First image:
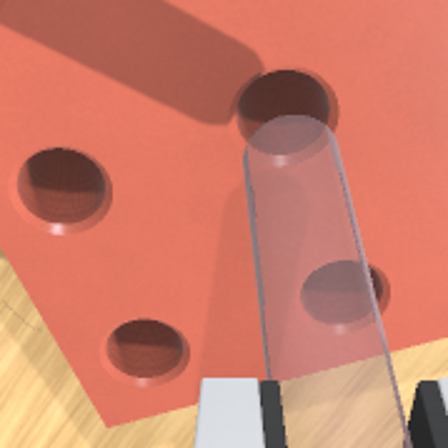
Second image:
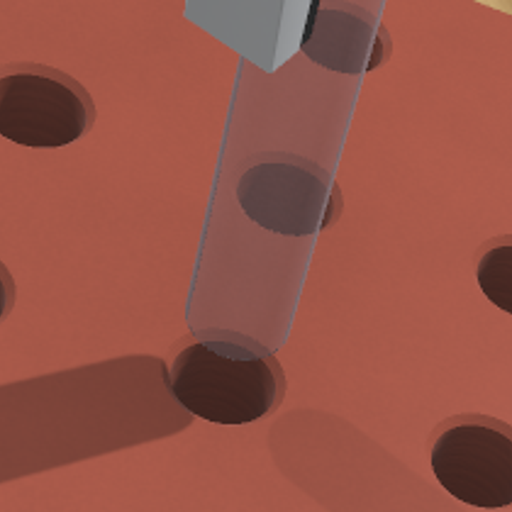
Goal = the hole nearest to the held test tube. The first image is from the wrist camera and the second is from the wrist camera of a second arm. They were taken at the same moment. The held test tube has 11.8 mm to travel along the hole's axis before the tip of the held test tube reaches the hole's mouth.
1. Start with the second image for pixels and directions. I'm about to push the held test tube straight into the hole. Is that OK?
Yes. It's lined up and straight, so guide it straight in.
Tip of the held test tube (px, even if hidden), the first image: (290, 154)
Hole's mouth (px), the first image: (283, 117)
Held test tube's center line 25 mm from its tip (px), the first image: (307, 251)
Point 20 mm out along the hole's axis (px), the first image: (295, 185)
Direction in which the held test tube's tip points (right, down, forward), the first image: [0.00, -0.68, 0.73]
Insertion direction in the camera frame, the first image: [0.00, -0.68, 0.73]
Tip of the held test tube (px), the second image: (236, 323)
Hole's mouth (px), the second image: (224, 376)
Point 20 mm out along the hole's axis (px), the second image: (248, 285)
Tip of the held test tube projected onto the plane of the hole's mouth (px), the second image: (223, 375)
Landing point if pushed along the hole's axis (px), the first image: (283, 116)
